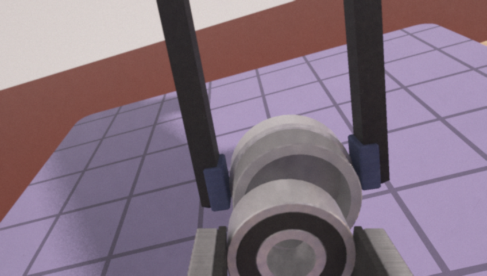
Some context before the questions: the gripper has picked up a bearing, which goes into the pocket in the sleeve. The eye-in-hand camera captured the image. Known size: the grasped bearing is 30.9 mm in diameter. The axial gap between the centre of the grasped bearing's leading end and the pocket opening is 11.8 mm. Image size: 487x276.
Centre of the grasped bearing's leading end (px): (285, 231)
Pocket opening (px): (297, 203)
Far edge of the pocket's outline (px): (307, 247)
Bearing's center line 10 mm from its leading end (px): (290, 255)
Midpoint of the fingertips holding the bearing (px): (288, 251)
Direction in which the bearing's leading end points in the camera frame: [0.00, -0.34, 0.94]
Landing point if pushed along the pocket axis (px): (281, 207)
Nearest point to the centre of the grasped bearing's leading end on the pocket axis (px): (303, 226)
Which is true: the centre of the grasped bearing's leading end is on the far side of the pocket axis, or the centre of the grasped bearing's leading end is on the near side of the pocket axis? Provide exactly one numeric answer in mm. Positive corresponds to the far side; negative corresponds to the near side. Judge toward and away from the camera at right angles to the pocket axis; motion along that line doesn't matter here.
0.2
